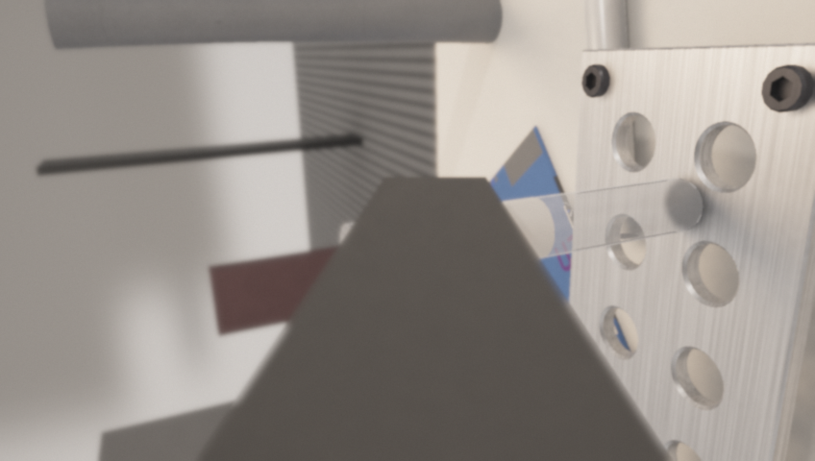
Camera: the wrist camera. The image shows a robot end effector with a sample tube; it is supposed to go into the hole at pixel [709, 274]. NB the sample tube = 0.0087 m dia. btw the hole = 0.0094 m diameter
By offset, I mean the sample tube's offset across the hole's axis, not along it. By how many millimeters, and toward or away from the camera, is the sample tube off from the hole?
2 mm away from the camera.

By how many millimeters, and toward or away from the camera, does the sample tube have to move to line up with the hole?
2 mm toward the camera.

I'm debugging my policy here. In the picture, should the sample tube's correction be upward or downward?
Downward

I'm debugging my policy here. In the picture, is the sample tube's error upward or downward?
Upward
